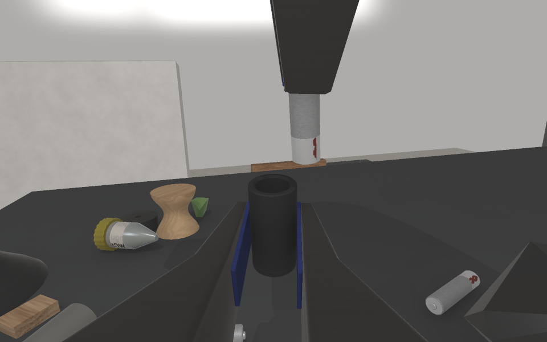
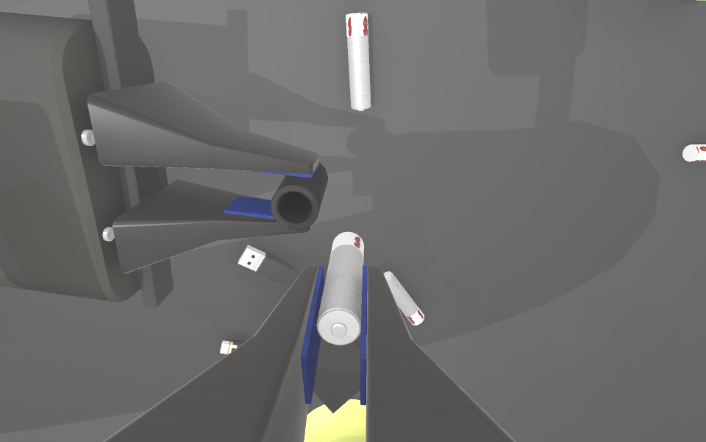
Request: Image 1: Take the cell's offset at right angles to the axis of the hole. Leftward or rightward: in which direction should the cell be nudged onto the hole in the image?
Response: Leftward

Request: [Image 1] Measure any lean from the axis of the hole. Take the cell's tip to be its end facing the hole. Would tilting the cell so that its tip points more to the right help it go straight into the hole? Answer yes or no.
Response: no

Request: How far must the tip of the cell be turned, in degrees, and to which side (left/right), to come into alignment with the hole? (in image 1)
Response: 3 degrees, left

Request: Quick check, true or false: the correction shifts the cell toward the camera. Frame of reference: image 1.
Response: True
